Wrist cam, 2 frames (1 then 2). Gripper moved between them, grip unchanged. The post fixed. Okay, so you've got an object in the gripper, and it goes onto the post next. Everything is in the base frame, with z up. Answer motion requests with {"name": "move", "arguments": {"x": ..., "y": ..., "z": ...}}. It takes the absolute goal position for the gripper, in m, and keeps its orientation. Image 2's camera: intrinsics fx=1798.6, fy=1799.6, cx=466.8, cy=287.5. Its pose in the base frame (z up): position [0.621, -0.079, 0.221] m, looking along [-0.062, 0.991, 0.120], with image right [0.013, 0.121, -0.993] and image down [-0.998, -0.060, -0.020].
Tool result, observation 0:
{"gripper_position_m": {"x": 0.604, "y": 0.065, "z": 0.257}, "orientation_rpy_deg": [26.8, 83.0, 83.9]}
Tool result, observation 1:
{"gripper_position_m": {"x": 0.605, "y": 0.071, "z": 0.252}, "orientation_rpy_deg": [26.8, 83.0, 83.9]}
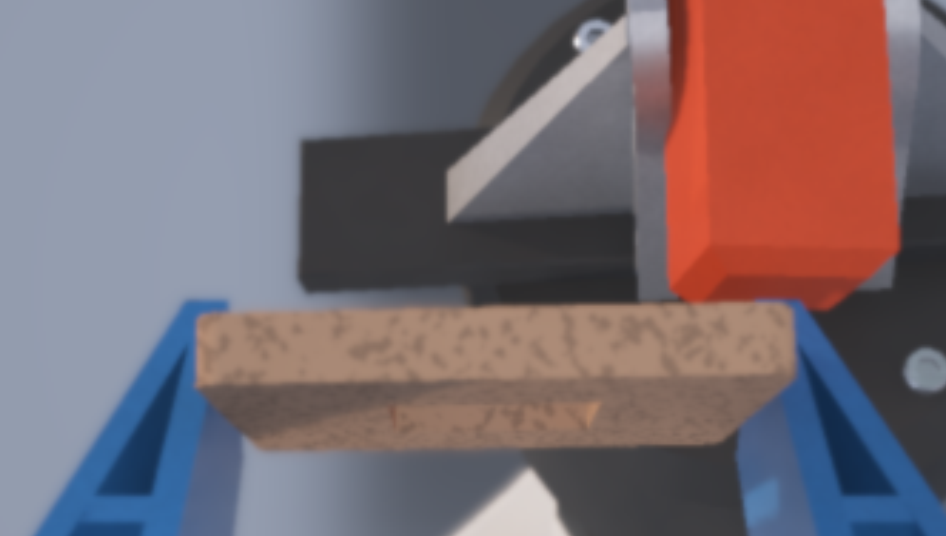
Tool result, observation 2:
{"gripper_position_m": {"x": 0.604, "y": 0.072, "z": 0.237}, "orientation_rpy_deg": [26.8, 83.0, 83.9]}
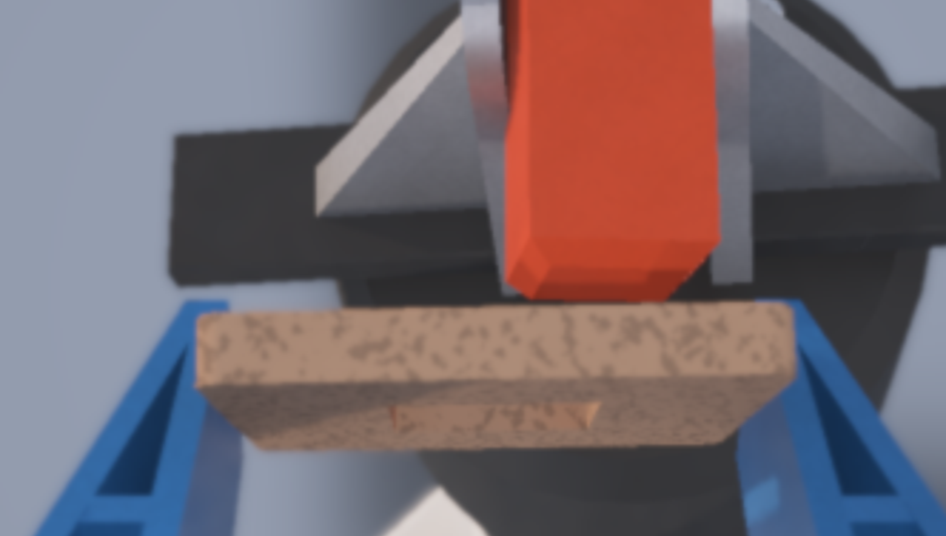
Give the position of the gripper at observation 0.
{"x": 0.604, "y": 0.065, "z": 0.257}
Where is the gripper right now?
{"x": 0.604, "y": 0.072, "z": 0.237}
